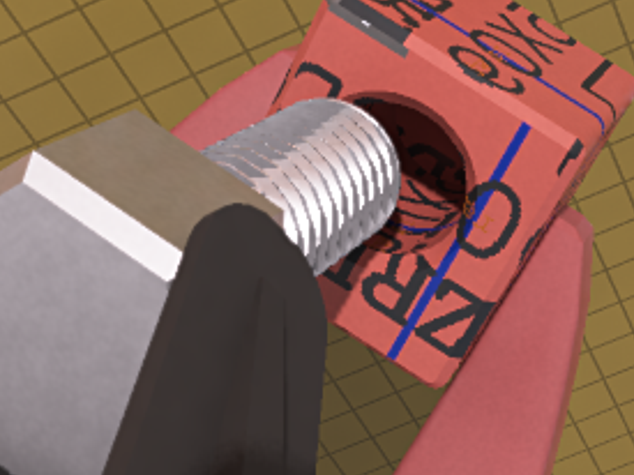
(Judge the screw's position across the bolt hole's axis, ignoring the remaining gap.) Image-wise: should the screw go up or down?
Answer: Down
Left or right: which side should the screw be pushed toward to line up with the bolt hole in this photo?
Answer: right
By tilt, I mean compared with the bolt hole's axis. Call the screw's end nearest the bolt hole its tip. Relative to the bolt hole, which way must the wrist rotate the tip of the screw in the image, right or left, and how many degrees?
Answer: Left, 2 degrees
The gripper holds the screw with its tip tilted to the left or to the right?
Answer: The tip is tilted to the right.
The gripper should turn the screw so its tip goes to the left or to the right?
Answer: So the tip goes to the left.
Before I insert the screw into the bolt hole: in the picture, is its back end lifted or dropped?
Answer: Lifted
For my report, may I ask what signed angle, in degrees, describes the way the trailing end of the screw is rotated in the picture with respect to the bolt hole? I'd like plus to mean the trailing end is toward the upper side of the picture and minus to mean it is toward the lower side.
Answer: +3°
